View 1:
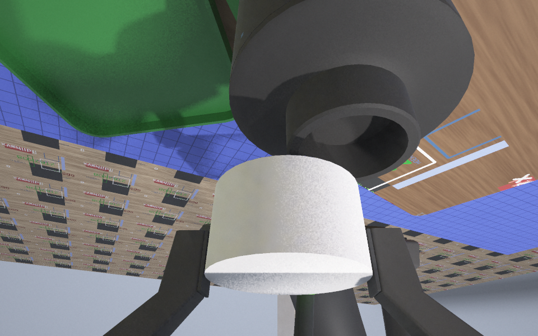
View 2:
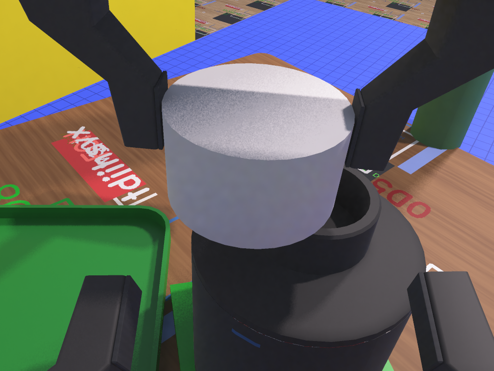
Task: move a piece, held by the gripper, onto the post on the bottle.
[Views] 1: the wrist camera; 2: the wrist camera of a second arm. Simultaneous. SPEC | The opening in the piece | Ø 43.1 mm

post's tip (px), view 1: [351, 151]
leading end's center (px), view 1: [285, 195]
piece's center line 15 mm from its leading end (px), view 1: [286, 237]
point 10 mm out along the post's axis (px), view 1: [356, 178]
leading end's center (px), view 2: [251, 188]
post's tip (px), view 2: [317, 191]
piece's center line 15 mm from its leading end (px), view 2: [255, 145]
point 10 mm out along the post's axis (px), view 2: [322, 166]
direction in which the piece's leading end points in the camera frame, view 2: [-0.06, 0.77, 0.63]
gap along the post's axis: 8.8 mm
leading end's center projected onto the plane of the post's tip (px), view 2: [249, 210]
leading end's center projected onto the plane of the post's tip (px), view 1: [285, 173]

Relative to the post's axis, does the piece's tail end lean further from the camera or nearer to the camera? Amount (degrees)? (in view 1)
0.1° nearer

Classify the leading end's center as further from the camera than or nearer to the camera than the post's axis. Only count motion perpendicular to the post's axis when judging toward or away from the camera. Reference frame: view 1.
further

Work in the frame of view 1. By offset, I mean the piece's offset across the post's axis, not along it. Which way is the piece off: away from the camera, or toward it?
away

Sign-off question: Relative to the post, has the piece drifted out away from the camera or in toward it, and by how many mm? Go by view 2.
In toward the camera, 14.3 mm

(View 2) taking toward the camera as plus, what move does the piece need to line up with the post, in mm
-14.3 mm
